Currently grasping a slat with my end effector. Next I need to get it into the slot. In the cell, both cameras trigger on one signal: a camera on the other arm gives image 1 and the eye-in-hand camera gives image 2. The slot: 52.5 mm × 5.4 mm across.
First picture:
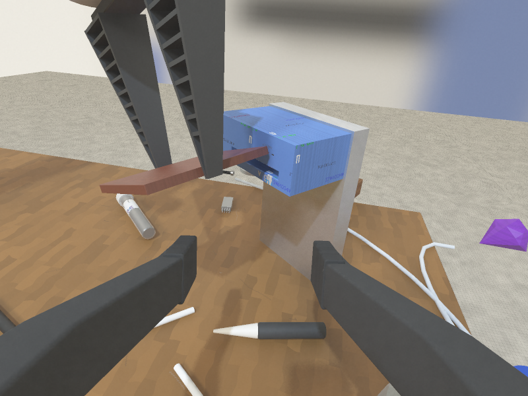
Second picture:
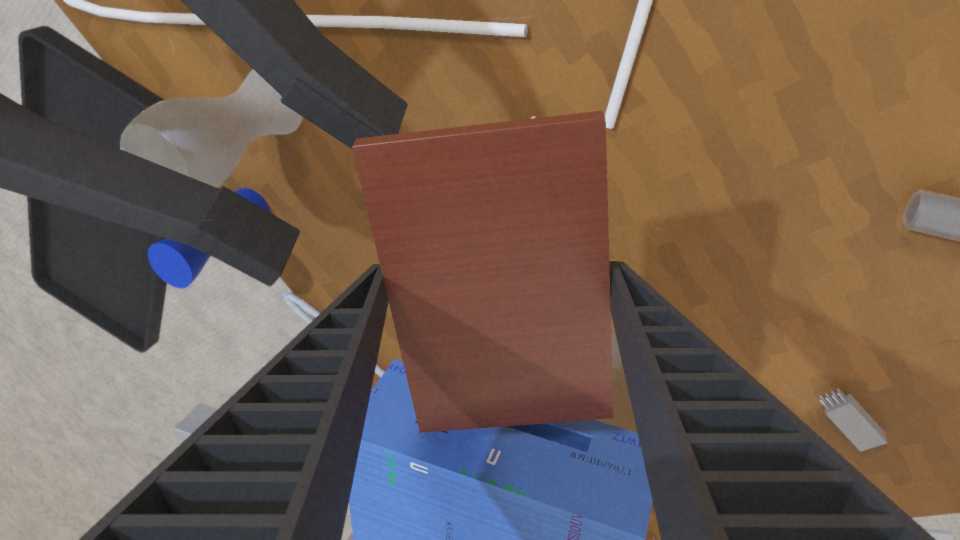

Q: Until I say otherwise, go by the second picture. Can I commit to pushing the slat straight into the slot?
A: No. Tilt the slat's tail end 10 degrees to the right and 3 degrees nearer to the camera, pivoting on its leading end. Turn it 20 degrees clockwise, as seen from its tail end. Shift the slat 0.4 cm to the left and 0.7 cm further from the camera. Then push it straight in.

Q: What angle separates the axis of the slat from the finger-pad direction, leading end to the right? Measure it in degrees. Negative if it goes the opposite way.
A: 6
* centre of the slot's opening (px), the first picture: (252, 161)
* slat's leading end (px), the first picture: (239, 152)
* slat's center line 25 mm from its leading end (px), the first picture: (210, 161)
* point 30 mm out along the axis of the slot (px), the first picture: (213, 170)
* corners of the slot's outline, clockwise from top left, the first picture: (230, 146), (278, 171), (277, 179), (230, 153)
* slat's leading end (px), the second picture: (515, 419)
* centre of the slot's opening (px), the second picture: (499, 415)
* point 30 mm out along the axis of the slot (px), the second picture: (506, 335)
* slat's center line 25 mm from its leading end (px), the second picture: (505, 346)
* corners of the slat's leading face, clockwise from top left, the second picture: (421, 420), (610, 406), (613, 418), (419, 433)
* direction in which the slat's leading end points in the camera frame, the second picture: [0.12, 0.85, 0.51]
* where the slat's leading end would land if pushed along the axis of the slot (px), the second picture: (513, 436)
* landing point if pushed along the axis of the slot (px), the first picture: (247, 151)

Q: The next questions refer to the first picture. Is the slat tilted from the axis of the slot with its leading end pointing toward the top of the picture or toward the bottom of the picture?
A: up

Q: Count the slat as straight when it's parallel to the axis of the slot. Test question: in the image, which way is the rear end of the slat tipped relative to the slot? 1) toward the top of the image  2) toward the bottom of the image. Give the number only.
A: 2
